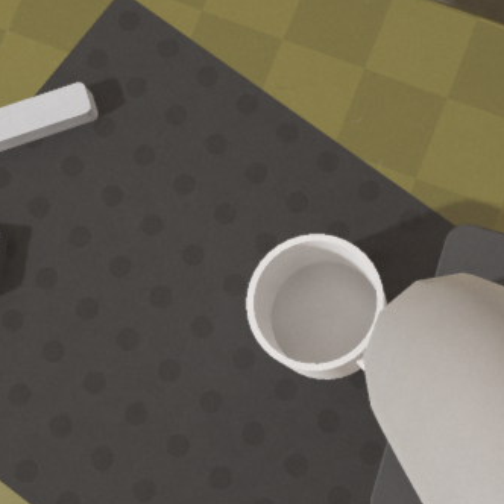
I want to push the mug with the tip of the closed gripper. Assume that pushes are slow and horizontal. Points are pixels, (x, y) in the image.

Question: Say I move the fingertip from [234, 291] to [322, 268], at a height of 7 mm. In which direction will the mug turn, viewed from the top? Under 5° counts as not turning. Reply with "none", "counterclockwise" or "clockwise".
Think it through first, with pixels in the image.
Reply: In the image, it goes mostly right.
The center of mass is at [329, 318]. Projected to the push's height, it's at [333, 323].
The push's line passes above the center of mass.
Pushing right, above the center of mass, turns it clockwise.
Answer: clockwise
